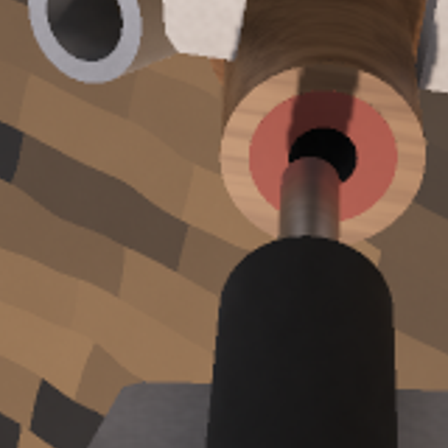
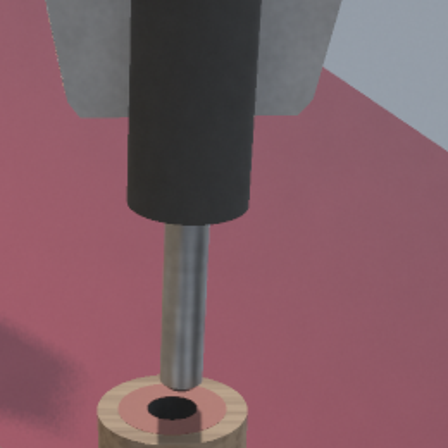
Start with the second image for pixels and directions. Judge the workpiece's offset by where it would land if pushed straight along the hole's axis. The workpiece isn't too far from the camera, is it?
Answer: Yes, it is.

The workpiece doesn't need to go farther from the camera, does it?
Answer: No, it doesn't.

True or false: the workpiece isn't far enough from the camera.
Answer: False

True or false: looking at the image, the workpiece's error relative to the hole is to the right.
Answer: True

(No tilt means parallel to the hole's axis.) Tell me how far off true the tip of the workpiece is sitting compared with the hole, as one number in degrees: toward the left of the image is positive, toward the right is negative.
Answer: 2°

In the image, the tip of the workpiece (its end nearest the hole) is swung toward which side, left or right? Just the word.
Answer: left
